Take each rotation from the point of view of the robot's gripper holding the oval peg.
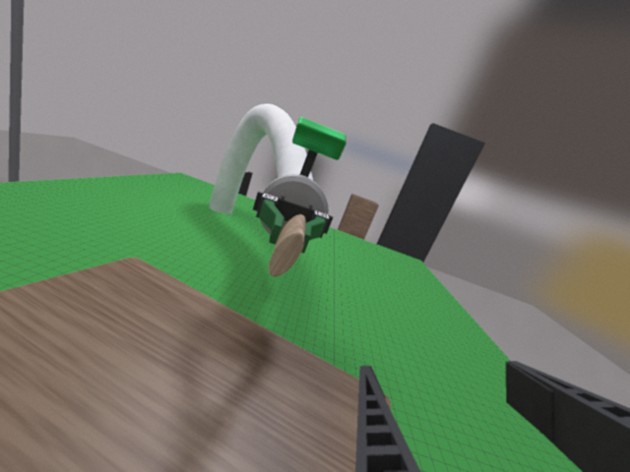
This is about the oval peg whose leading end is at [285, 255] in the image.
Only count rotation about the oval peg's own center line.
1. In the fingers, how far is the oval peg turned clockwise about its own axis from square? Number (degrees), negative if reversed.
-14.1
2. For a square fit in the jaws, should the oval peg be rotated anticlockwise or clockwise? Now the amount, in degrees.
14.1° clockwise
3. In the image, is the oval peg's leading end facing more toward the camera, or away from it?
toward
